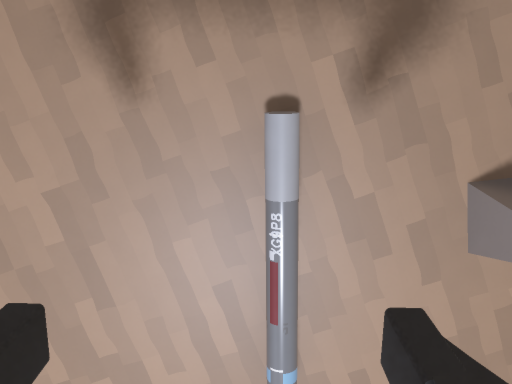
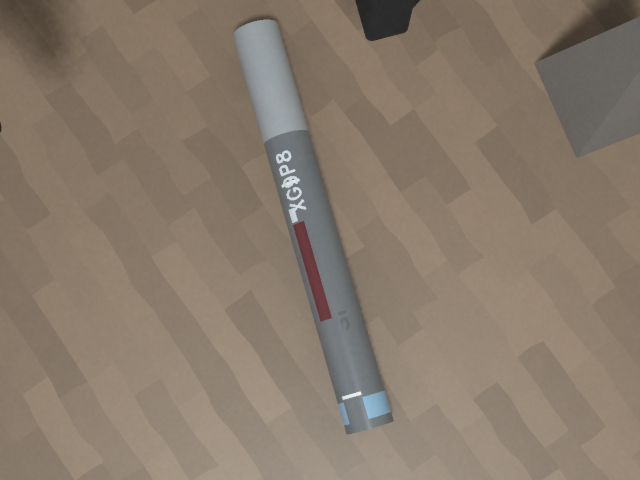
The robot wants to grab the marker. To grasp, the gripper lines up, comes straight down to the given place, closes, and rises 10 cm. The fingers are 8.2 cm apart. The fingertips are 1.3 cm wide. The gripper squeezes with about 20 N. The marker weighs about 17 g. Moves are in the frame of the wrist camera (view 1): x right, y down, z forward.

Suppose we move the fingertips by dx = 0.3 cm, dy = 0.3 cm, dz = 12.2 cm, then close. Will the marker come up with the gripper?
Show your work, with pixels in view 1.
Open fingertips: (159, 266) and (323, 268)
Their height above the table: 0.5 cm
Way in: clear.
The fingers overlap it by 1.1 cm from their tips.
Width at the pads: 1.8 cm
Once gripped, the pads press on it head-on.
Weight: about 17 g
Center of mass: (281, 256), 0.7 cm horizontally from the middle of where it's gripped
The pads can hold that.
Answer: Yes

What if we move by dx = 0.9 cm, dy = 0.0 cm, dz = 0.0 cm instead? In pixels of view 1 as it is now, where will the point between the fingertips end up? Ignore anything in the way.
(252, 334)

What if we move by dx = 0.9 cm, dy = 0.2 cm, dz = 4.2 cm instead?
(252, 301)

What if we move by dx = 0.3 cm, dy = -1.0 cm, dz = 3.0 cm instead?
(233, 274)

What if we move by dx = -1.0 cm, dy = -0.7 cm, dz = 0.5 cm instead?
(176, 302)

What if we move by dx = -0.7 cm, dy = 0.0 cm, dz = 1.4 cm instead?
(193, 319)
